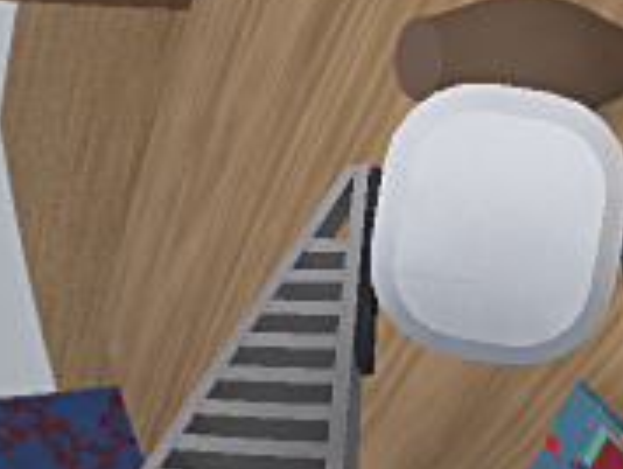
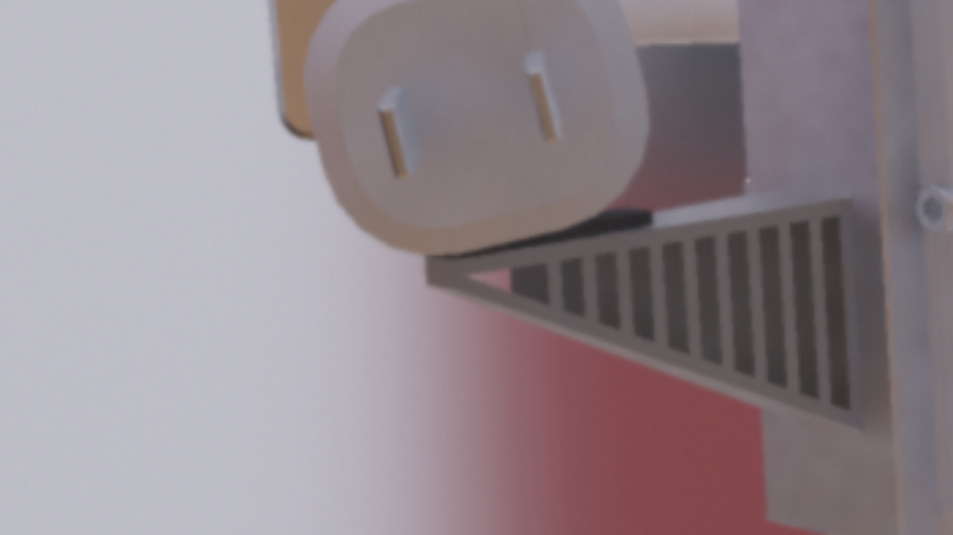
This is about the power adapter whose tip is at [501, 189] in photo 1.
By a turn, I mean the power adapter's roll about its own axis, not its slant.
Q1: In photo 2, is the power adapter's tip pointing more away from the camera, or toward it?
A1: Toward
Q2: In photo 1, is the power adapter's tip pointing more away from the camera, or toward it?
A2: Away
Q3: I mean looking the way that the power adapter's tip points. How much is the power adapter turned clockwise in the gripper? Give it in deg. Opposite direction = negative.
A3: 11
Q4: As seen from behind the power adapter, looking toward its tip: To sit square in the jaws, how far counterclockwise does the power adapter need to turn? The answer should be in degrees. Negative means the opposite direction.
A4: 11
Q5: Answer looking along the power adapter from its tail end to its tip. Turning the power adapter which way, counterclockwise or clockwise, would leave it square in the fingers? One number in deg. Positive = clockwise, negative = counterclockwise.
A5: -11
